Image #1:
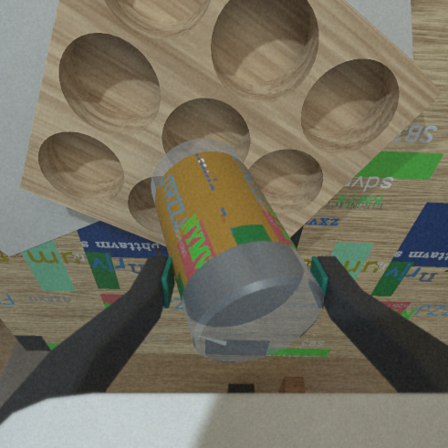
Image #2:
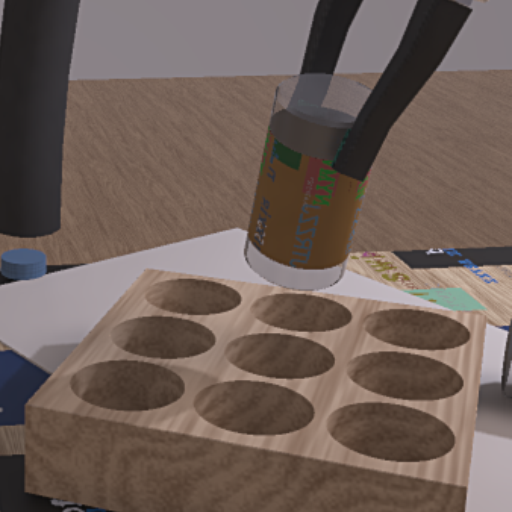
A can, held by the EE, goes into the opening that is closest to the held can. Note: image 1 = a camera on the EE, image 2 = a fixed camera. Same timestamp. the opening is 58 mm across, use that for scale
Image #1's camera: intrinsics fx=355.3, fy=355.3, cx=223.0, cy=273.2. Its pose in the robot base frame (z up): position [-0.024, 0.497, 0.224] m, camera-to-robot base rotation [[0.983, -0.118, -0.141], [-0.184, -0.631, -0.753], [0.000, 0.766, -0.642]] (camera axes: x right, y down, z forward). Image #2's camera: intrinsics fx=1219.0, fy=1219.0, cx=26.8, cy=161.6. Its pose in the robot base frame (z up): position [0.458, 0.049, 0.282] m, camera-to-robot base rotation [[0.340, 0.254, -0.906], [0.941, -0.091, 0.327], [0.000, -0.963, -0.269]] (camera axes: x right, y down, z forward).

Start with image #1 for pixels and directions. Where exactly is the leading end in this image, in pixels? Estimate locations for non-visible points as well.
(198, 182)
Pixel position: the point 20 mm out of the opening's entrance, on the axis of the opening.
(205, 159)
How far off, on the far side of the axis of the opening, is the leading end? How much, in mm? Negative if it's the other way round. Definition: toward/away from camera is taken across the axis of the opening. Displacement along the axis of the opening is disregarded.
-5.6
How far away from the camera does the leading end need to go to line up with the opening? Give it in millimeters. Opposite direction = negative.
+5.6
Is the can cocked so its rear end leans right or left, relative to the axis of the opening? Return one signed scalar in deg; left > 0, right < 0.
-16
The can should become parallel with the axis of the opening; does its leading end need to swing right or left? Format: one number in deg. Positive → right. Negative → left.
+16
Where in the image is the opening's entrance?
(206, 142)
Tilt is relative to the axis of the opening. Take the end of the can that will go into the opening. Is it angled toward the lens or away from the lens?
Away from the lens
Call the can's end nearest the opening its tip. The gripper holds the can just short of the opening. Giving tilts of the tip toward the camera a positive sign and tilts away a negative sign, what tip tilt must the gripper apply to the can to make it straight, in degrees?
+3°
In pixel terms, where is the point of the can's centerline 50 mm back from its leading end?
(224, 242)
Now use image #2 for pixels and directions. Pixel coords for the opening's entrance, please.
(279, 355)
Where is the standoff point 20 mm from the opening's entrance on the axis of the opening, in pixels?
(281, 320)
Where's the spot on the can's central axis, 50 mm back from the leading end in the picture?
(311, 182)
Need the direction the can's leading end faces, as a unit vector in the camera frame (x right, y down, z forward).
[-0.07, 0.85, 0.53]
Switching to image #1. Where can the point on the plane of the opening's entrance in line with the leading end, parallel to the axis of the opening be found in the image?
(201, 134)
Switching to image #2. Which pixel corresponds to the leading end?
(293, 262)
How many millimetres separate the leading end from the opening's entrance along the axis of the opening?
51.3 mm
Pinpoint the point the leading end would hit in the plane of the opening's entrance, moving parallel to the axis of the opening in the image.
(287, 352)
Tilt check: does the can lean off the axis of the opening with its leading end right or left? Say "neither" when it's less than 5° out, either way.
Left
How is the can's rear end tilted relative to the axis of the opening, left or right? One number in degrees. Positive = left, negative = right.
-7
